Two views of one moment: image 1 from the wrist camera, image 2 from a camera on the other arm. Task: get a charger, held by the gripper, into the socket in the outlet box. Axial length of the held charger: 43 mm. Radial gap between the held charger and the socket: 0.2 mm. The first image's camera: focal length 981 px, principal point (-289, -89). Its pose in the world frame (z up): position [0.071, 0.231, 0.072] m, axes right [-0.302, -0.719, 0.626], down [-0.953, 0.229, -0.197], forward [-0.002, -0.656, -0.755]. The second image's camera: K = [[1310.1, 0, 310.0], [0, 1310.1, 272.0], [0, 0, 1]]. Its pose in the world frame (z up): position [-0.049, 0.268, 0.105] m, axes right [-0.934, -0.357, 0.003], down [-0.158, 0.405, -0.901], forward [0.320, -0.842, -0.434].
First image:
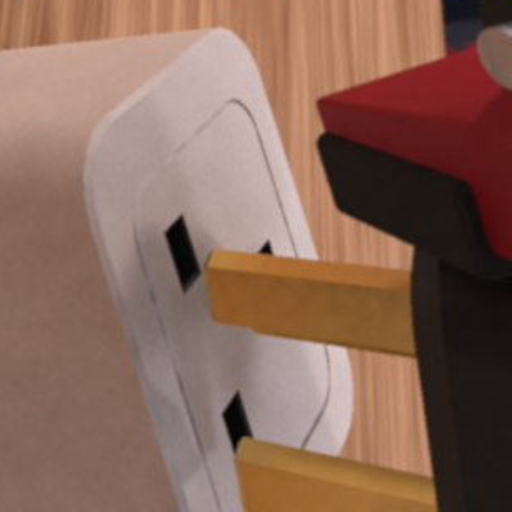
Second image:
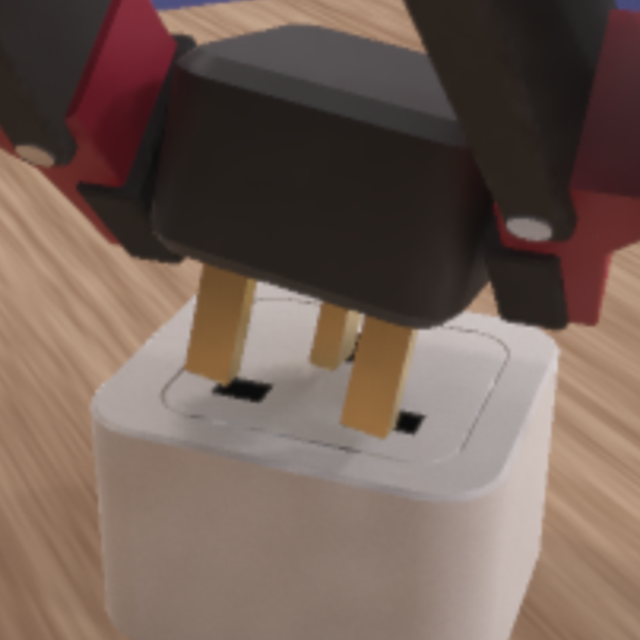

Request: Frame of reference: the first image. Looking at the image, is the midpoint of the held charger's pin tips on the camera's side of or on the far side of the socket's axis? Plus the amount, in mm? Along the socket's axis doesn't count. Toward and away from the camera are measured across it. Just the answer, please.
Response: Camera's side, 7.7 mm

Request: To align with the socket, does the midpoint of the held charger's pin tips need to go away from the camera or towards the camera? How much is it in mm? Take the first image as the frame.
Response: Away, 7.7 mm

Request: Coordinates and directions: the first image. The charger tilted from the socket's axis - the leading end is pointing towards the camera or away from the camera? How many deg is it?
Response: Towards, 12°

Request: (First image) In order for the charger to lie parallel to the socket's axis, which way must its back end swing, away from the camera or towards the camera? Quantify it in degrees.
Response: Towards, 12°

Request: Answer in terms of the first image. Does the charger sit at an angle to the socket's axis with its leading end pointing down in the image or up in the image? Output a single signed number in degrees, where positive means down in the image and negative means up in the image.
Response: -2

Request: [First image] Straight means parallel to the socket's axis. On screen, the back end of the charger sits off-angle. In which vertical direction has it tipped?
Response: Down

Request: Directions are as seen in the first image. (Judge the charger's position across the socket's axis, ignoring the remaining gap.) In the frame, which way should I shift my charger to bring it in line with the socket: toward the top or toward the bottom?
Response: top

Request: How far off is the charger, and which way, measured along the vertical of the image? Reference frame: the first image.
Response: 3.3 mm toward the bottom
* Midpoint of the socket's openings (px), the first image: (241, 303)
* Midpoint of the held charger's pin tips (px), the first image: (241, 332)
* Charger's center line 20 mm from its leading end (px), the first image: (458, 366)
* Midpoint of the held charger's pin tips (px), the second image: (312, 377)
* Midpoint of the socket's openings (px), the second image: (340, 371)
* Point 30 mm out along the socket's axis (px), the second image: (343, 174)
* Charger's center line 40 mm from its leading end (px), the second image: (374, 92)
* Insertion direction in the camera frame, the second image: [0.00, 0.90, 0.43]
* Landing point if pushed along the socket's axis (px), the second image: (312, 398)
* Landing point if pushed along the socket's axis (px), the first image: (212, 329)

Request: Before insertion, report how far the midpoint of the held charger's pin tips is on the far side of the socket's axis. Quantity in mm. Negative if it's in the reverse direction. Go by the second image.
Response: -7.5

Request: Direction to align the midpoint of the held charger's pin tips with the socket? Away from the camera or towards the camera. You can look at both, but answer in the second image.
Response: Away
